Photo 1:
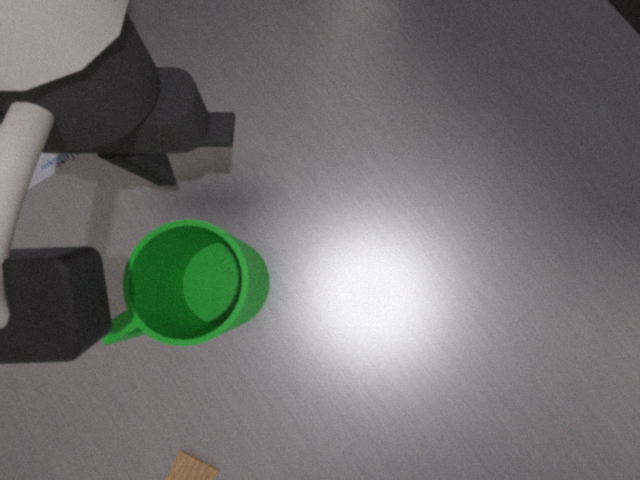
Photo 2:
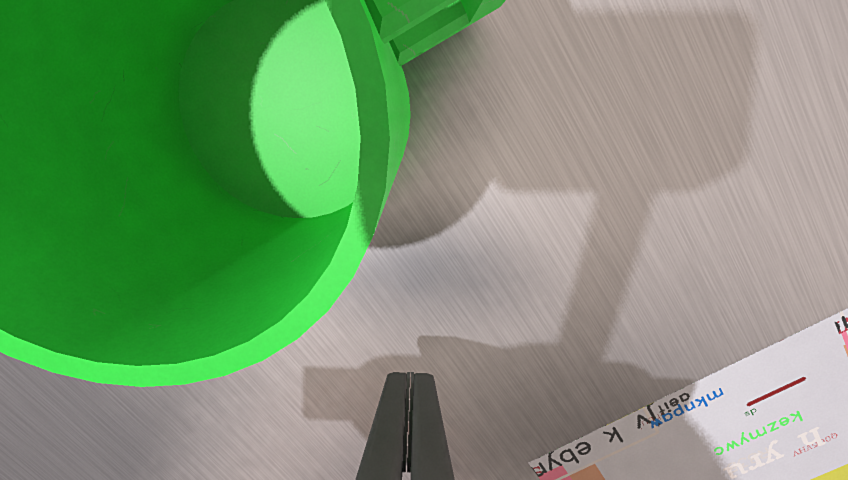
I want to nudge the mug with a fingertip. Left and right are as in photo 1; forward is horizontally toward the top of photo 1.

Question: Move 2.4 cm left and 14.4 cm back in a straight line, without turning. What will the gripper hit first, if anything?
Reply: The mug
